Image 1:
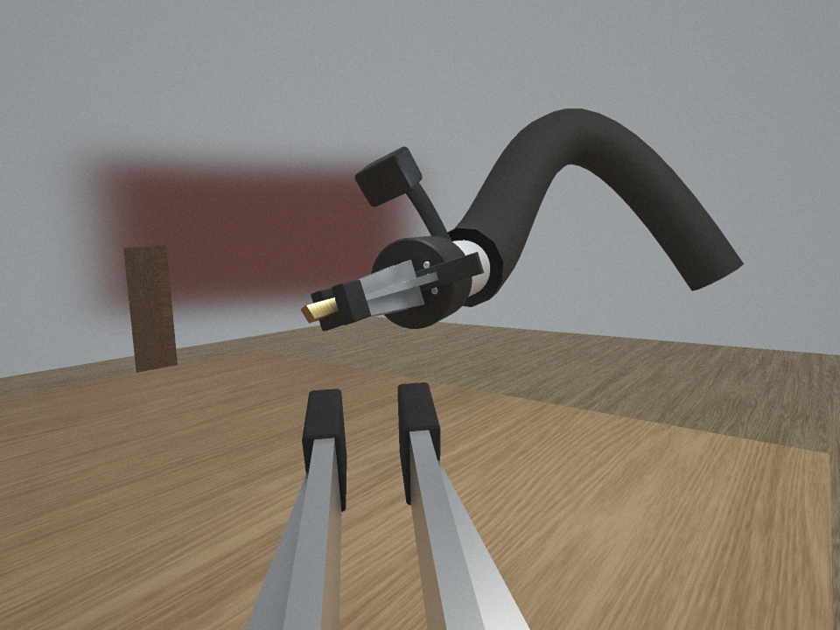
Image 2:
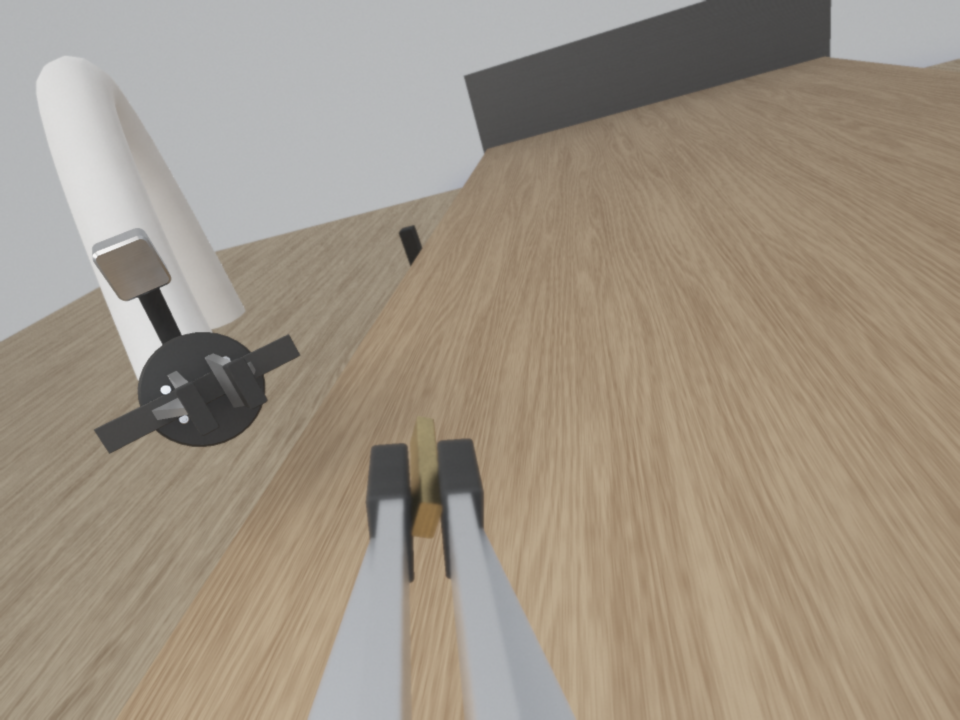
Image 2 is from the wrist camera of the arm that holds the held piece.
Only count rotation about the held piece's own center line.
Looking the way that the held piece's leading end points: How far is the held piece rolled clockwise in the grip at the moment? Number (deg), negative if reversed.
17
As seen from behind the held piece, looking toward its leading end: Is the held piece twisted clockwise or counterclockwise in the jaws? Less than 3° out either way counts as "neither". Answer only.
clockwise
